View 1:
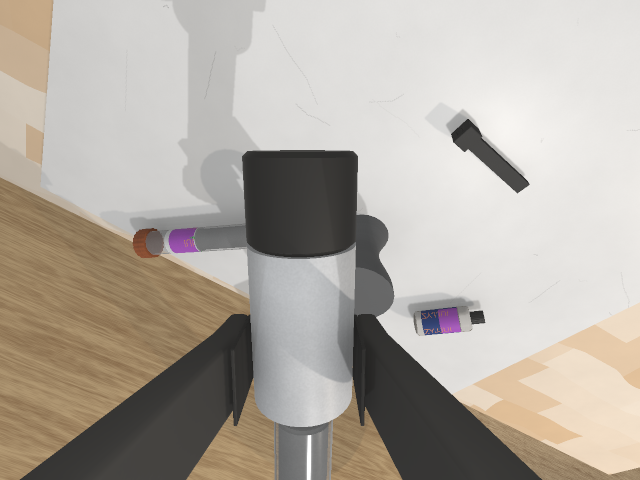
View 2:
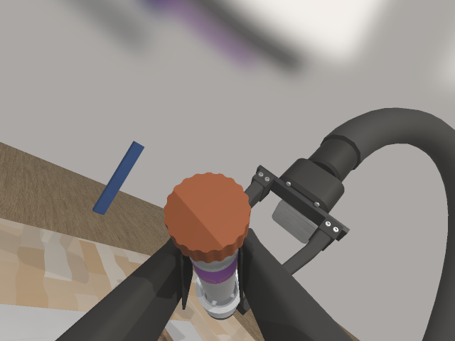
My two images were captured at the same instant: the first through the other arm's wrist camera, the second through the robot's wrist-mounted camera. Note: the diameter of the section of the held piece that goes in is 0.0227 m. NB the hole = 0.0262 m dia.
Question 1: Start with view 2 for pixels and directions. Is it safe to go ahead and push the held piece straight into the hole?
Yes. It's lined up and straight, so guide it straight in.
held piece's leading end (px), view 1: (303, 410)
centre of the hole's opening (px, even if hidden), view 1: (303, 391)
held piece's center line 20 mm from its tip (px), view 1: (303, 454)
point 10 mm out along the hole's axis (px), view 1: (303, 413)
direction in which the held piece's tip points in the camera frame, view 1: [0.02, -0.97, -0.25]
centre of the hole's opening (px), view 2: (219, 286)
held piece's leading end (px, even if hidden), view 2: (219, 284)
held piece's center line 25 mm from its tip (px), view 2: (218, 277)
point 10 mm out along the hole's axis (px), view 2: (219, 284)
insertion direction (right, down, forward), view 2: [-0.01, 0.54, 0.84]
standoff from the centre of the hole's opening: 9 mm
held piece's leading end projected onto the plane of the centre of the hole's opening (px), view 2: (219, 286)
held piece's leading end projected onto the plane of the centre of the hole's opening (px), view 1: (303, 390)
